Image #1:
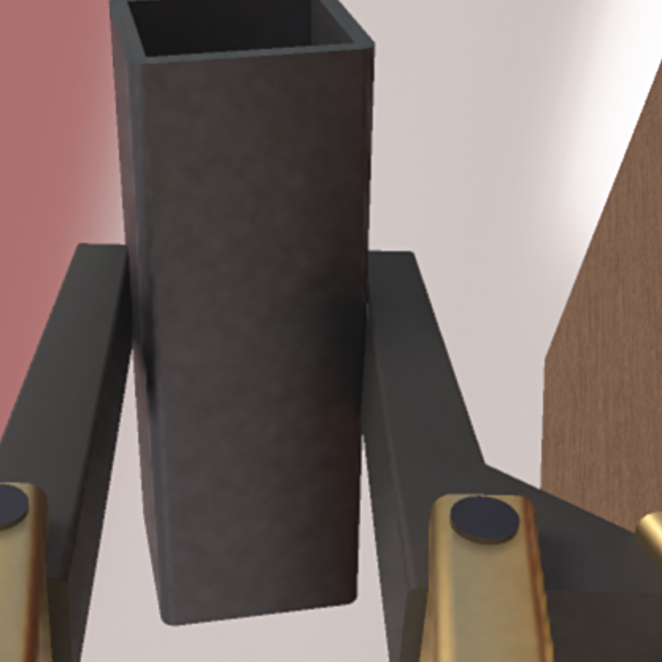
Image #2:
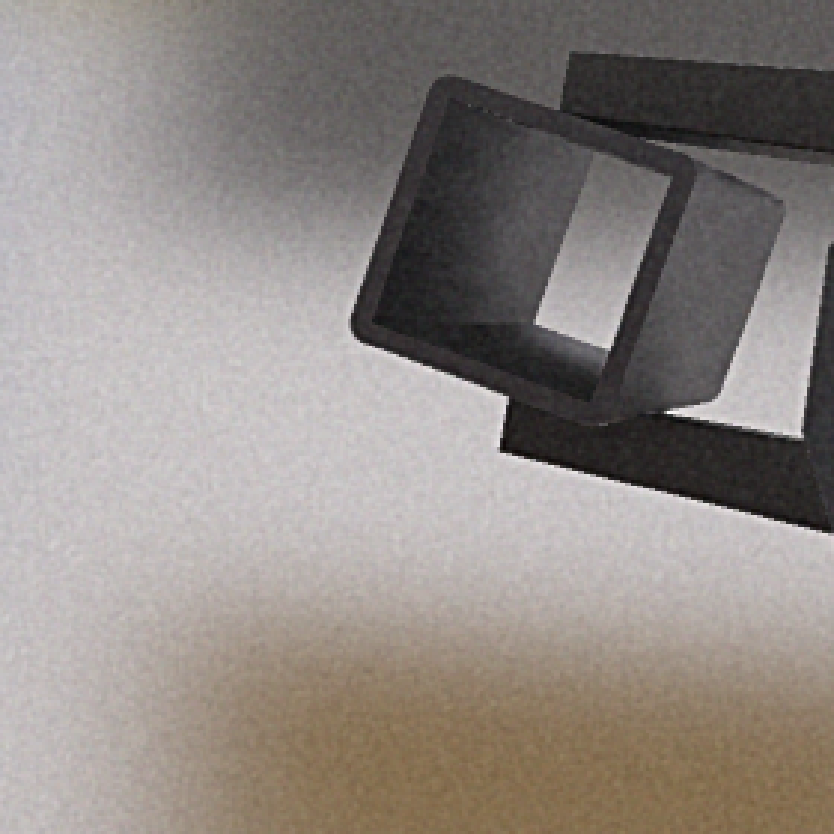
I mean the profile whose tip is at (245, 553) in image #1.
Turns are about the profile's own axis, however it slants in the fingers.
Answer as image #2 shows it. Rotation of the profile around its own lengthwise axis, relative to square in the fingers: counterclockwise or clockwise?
clockwise
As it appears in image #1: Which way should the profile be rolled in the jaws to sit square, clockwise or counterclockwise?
clockwise
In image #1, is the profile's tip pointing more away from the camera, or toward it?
away
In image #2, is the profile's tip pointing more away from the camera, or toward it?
toward
